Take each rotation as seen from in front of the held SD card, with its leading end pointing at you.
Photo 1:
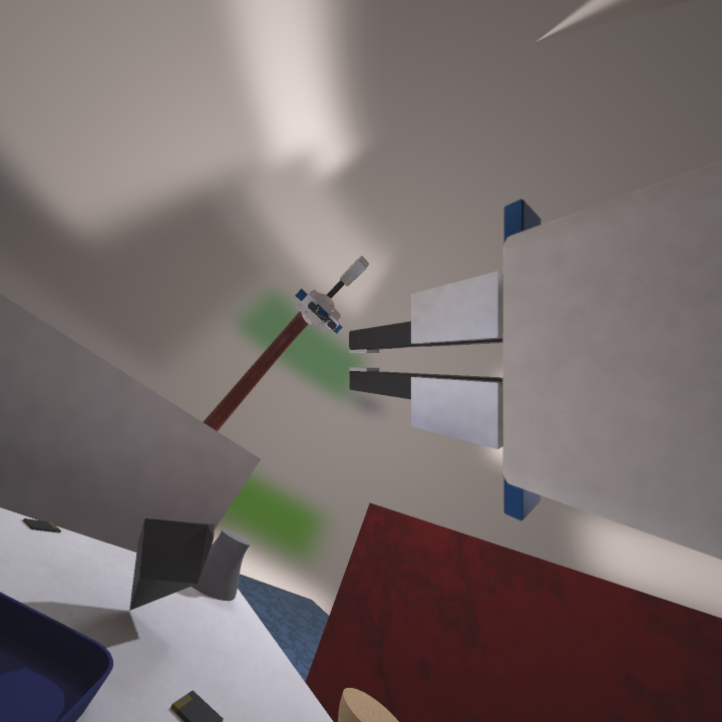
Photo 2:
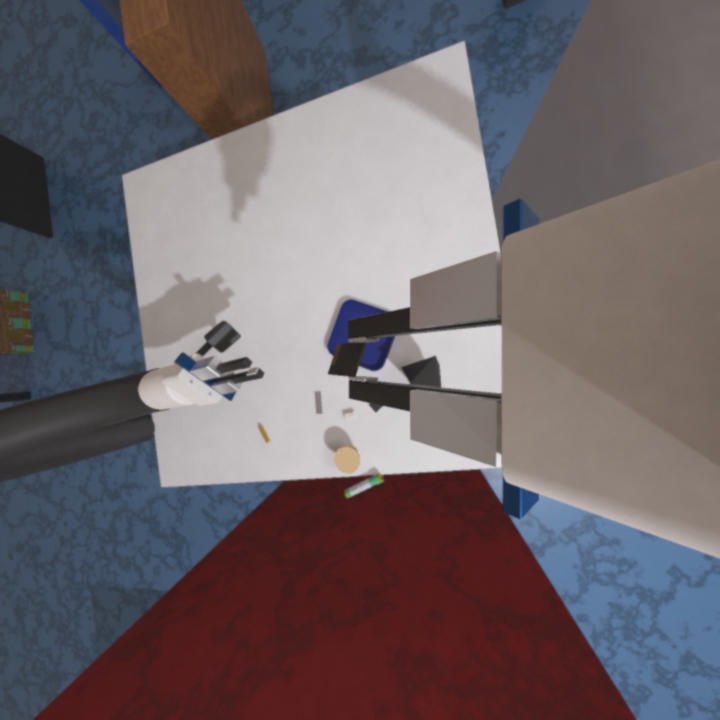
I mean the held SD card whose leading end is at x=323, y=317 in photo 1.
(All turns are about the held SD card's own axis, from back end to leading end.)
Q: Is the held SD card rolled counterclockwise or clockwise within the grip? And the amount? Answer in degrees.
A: Counterclockwise, 21°
